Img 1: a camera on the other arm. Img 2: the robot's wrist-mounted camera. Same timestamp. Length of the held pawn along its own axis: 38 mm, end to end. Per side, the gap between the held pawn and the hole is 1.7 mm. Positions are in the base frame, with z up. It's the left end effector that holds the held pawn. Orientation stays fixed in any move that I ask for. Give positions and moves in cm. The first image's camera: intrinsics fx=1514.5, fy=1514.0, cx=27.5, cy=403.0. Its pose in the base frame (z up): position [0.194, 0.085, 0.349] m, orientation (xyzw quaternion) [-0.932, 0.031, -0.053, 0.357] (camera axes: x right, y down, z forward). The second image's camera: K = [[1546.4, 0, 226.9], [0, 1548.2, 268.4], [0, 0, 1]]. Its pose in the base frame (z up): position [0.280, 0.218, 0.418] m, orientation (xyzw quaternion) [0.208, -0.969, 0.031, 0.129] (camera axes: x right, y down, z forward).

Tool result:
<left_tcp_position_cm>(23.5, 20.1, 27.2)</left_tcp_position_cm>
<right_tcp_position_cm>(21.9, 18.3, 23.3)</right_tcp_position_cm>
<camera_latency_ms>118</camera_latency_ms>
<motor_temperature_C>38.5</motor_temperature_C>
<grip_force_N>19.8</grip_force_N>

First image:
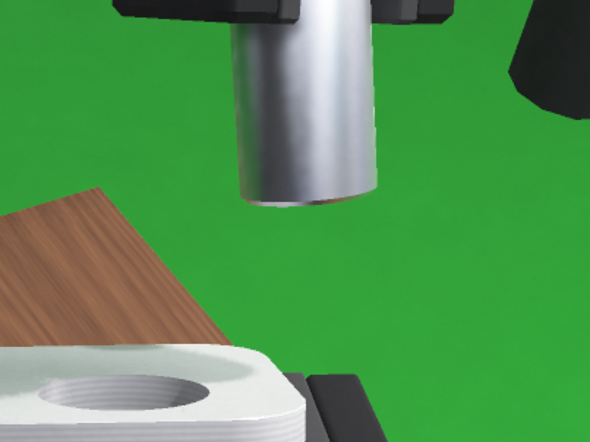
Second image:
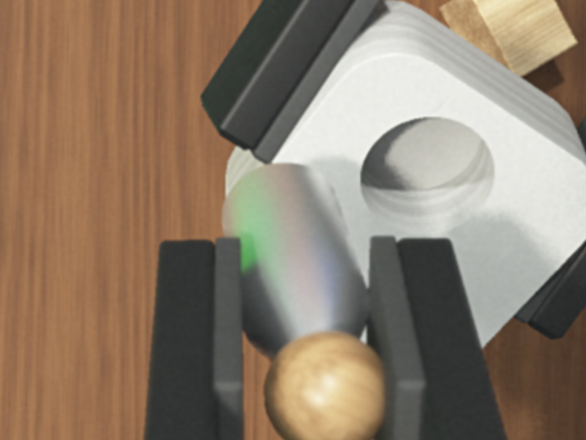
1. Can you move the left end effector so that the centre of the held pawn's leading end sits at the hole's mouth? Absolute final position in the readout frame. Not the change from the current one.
(21.7, 18.7, 26.0)
